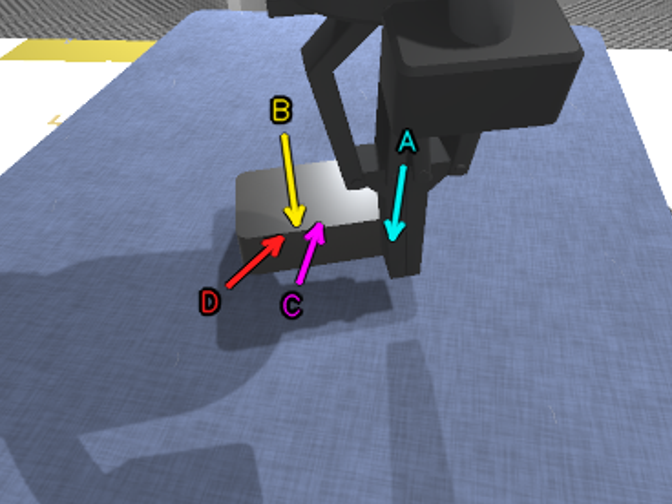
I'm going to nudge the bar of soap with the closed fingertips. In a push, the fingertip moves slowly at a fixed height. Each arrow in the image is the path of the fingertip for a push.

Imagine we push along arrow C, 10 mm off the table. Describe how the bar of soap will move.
It slides along with almost no turn.
